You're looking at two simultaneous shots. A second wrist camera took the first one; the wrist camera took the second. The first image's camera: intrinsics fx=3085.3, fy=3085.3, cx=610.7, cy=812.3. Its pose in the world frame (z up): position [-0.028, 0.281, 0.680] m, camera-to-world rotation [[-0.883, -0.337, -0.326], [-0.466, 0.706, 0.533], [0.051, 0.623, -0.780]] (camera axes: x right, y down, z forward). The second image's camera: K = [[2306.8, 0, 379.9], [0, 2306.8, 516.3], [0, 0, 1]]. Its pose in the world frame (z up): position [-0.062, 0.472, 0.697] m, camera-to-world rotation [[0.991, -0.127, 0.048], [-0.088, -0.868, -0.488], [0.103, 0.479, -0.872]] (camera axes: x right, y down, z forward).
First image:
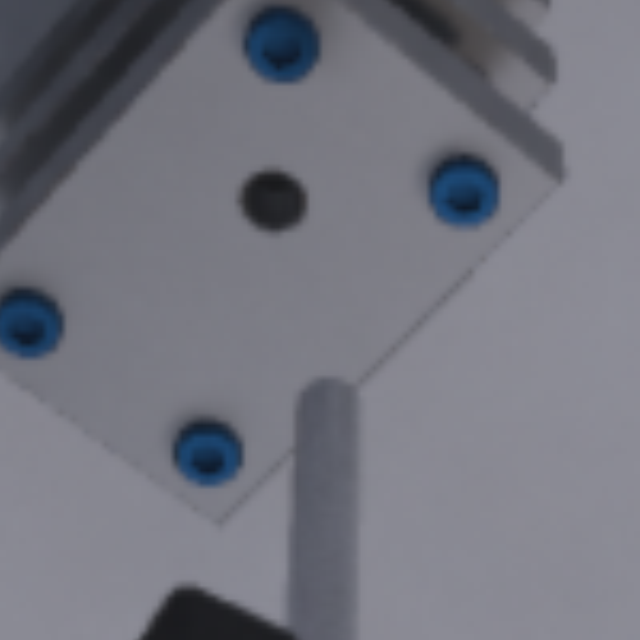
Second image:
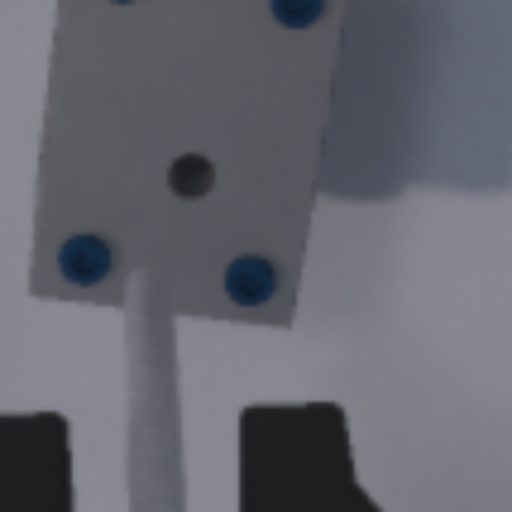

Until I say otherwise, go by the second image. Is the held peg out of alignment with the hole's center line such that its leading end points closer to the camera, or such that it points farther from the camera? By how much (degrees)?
0°
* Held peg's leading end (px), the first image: (329, 406)
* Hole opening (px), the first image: (273, 201)
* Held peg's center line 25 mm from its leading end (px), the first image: (321, 610)
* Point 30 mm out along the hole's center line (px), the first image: (257, 405)
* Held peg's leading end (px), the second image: (149, 288)
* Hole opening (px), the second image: (192, 177)
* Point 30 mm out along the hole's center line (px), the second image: (202, 288)
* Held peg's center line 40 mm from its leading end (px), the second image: (156, 483)
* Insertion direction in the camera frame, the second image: [-0.10, -0.48, 0.87]
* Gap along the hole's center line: 27.1 mm
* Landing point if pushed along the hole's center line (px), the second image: (144, 187)
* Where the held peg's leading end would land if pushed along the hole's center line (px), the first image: (336, 222)
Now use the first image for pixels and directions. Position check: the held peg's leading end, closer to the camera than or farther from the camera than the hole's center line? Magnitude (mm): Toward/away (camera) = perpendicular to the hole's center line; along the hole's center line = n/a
Farther, 1.4 mm
